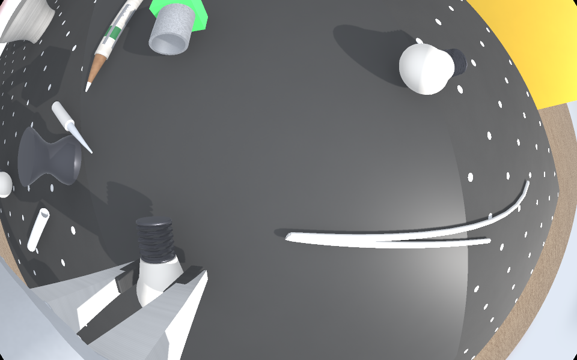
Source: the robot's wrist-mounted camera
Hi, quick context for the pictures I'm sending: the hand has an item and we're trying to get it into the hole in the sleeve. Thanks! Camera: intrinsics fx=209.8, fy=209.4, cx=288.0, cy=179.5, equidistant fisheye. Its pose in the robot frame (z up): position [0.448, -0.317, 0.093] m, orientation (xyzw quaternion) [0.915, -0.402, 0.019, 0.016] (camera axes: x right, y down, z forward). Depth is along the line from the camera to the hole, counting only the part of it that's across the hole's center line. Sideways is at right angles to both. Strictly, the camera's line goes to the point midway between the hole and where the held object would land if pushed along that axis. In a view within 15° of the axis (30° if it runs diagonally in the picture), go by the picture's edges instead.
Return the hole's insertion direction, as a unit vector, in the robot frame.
[0.73, 0.68, 0.00]
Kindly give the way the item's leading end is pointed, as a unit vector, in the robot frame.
[0.73, 0.68, -0.01]
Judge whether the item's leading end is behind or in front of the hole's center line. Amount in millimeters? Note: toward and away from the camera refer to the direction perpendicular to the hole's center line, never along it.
in front, 0.1 mm
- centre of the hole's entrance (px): (168, 44)
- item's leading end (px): (153, 219)
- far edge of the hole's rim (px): (166, 53)
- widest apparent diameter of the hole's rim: 34 px
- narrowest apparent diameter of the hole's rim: 19 px
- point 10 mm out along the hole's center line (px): (164, 61)
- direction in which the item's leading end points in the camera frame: [-0.01, -1.00, -0.01]
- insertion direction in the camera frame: [-0.01, -1.00, -0.01]
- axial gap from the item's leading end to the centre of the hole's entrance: 81.2 mm
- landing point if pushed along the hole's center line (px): (168, 44)
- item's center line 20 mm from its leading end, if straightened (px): (159, 263)
